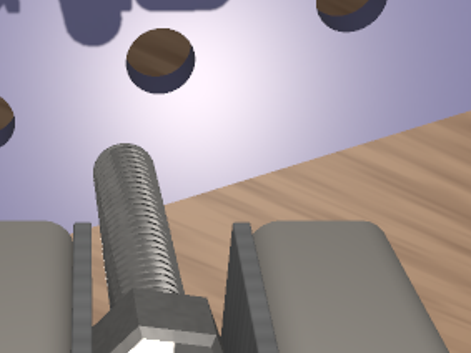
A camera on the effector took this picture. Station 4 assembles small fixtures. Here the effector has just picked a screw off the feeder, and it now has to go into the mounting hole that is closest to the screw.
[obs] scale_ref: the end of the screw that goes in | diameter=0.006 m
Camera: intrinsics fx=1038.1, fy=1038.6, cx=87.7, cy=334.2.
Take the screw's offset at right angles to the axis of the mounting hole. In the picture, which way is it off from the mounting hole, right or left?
left

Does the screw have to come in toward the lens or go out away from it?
in

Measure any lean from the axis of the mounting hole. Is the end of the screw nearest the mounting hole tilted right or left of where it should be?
left
